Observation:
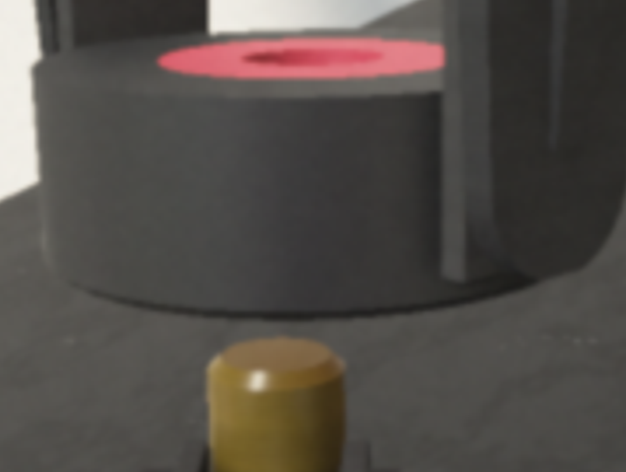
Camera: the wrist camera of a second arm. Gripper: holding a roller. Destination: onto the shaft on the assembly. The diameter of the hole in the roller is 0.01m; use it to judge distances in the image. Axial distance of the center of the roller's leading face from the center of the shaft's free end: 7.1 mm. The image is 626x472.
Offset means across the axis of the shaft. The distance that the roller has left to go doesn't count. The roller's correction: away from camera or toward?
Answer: Toward the camera.
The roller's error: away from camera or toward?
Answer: Away from the camera.
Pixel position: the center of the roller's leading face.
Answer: [317, 247]
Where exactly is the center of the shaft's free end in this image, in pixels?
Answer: [276, 354]
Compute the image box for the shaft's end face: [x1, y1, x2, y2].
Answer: [221, 338, 330, 372]
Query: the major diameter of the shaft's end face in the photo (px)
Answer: 110 px
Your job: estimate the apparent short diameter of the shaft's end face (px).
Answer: 34 px
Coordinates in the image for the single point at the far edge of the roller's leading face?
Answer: [313, 192]
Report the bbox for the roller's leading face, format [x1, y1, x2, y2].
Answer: [45, 191, 584, 324]
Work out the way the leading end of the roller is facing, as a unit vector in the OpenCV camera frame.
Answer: [0.01, 0.97, 0.24]
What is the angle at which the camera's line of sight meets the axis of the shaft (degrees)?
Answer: 72 degrees
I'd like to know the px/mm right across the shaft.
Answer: 14.2
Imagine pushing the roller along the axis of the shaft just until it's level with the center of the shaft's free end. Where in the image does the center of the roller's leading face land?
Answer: [319, 341]
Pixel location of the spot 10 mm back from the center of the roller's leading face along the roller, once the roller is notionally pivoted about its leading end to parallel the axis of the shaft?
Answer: [314, 108]
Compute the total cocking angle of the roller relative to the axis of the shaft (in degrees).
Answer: 0 degrees
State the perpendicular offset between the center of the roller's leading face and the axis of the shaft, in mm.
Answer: 4.2 mm
